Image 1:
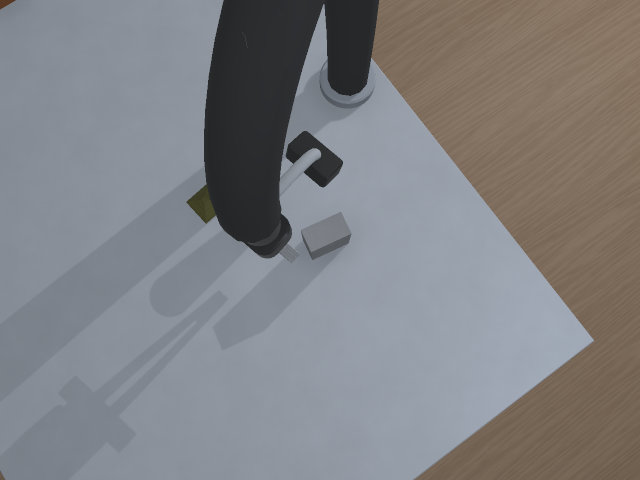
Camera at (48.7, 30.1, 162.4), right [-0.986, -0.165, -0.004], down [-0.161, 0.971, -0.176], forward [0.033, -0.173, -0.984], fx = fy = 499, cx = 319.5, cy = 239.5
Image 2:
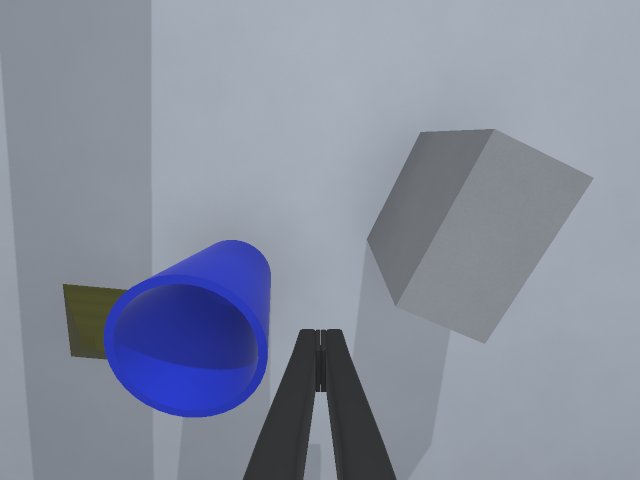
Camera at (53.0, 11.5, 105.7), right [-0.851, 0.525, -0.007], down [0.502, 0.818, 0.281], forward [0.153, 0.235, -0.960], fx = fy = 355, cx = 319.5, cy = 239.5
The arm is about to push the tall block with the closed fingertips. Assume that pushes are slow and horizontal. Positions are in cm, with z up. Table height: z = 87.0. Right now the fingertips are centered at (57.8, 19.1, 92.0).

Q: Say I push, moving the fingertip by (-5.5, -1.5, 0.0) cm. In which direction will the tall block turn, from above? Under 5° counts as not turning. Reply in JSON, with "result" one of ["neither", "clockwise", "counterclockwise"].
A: {"result": "neither"}

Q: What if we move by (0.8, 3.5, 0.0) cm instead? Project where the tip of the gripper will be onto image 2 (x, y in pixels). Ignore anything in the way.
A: (344, 413)

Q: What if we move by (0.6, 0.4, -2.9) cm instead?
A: (316, 329)

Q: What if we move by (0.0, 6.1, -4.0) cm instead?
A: (375, 387)

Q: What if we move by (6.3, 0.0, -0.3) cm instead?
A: (208, 406)
